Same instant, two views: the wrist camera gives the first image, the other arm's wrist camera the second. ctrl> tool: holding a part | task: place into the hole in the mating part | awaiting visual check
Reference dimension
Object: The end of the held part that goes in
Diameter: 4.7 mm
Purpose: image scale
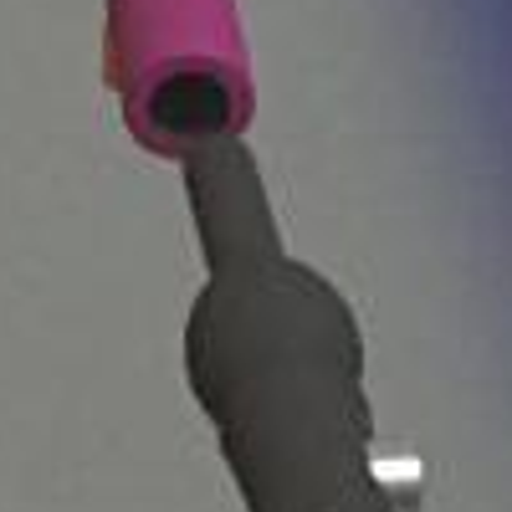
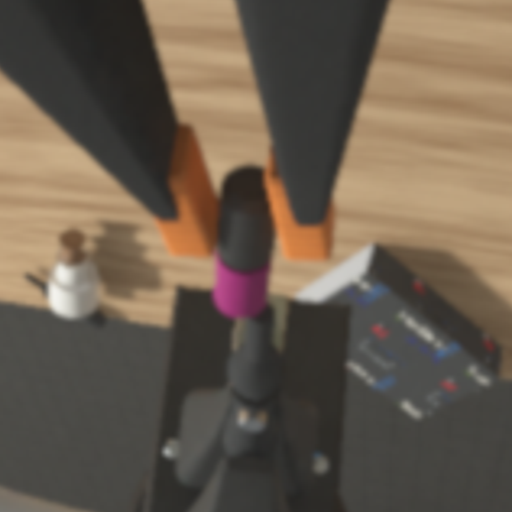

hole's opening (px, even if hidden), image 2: (240, 296)
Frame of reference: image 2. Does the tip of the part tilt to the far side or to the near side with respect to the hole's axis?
far side
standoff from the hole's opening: 1.0 mm
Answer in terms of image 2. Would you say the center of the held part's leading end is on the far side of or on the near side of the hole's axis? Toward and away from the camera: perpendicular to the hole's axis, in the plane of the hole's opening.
near side
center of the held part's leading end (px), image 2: (261, 311)
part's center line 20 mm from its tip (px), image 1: (277, 368)
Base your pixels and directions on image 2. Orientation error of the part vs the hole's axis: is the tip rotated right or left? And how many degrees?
2° left
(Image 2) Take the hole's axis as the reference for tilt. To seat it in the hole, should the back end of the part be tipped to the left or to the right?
left
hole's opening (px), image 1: (189, 107)
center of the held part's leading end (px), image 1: (217, 164)
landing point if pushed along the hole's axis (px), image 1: (215, 155)
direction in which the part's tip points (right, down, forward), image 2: [0.12, -0.51, -0.85]
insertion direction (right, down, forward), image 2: [0.15, -0.45, -0.88]
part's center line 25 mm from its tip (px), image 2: (255, 386)
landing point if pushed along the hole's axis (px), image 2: (261, 308)
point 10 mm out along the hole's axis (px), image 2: (238, 326)
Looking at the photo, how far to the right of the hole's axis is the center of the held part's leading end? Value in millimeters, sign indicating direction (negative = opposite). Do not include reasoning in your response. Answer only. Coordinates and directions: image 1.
1.0
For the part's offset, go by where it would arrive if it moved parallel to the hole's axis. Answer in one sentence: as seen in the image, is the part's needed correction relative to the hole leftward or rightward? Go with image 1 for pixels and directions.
Its needed correction is leftward.
